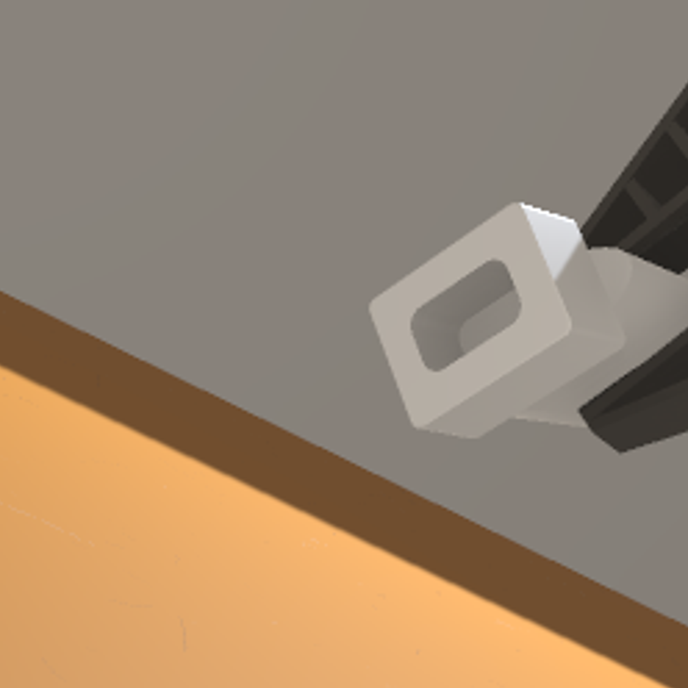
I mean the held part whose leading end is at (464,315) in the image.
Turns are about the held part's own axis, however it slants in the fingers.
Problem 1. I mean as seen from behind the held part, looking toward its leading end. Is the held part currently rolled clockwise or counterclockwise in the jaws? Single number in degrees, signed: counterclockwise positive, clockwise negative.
12
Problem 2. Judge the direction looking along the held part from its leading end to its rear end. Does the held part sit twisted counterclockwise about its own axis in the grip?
No
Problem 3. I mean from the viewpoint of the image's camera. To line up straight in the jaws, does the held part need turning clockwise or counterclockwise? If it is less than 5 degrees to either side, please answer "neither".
Counterclockwise
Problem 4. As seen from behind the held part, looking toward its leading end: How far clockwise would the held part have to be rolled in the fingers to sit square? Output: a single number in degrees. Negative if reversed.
12
